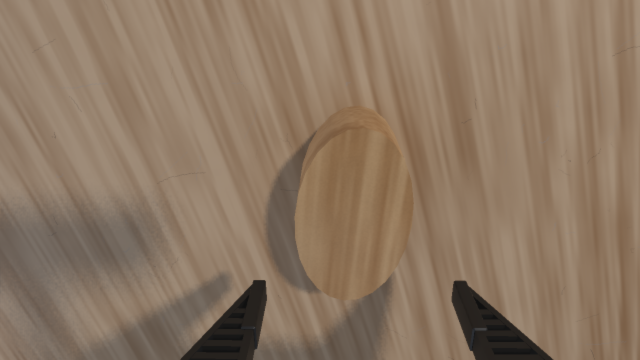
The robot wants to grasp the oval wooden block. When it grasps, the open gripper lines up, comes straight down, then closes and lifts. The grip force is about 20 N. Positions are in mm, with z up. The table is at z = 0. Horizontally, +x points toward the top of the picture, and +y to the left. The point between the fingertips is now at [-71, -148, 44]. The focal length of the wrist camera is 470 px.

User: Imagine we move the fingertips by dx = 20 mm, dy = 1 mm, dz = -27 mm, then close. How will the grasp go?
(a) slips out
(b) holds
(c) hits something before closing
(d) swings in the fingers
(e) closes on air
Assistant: b
